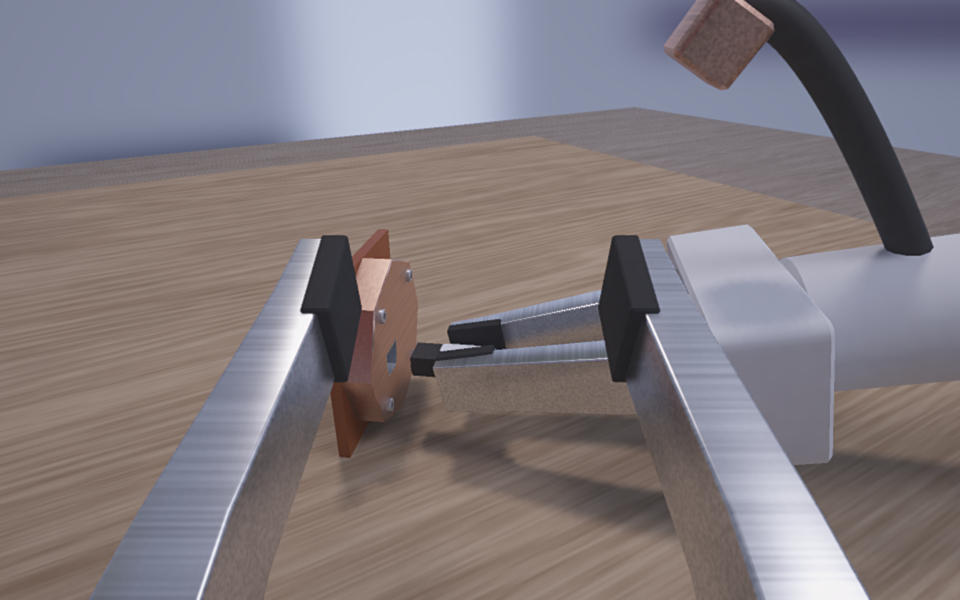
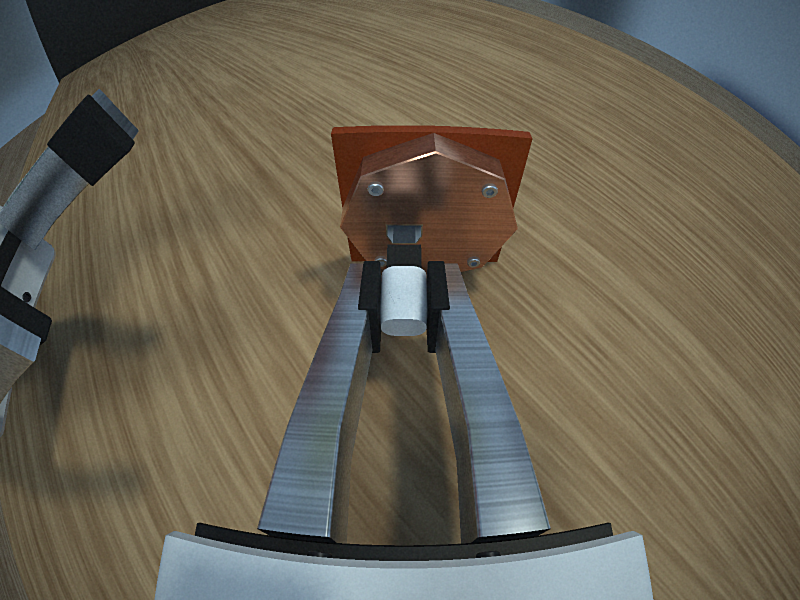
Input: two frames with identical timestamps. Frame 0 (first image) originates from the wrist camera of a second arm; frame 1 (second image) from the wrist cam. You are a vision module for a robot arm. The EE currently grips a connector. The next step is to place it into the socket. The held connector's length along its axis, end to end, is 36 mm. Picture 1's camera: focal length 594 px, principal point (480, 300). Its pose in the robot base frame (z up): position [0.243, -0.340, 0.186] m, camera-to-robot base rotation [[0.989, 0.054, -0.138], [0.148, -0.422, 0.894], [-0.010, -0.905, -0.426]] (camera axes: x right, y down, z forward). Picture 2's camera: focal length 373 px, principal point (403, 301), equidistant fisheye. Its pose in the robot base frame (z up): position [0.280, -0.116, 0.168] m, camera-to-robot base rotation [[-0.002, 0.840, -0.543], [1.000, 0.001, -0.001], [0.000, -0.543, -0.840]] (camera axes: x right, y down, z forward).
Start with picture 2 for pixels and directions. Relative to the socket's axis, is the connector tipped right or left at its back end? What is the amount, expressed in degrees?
0°
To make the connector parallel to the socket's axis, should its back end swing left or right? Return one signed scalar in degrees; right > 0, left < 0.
0
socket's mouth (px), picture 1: (392, 358)
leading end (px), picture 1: (414, 359)
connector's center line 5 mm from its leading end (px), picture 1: (425, 360)
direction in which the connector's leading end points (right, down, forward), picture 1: [-0.99, -0.06, 0.14]
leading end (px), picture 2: (404, 252)
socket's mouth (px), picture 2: (404, 234)
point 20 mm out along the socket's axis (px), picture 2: (404, 270)
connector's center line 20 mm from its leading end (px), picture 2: (403, 291)
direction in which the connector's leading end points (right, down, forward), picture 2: [0.01, -0.84, 0.54]
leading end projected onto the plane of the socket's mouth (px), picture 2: (404, 234)
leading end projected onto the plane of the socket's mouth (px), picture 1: (392, 358)
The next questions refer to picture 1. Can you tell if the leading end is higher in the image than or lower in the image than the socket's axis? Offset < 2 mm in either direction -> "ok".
ok
